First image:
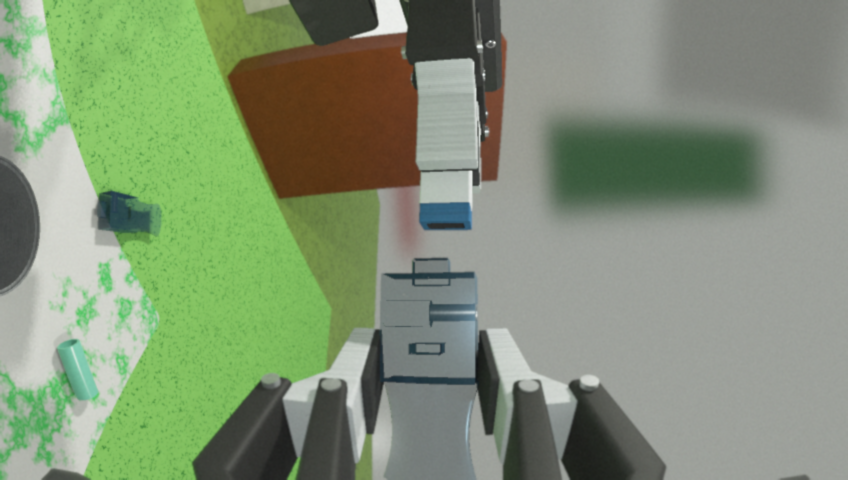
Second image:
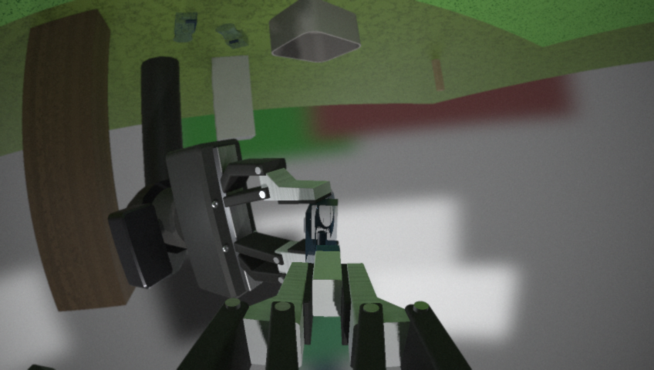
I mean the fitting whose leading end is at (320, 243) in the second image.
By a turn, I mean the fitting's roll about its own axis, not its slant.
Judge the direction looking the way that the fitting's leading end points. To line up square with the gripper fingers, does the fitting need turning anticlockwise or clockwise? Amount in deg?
Clockwise, 10.0°
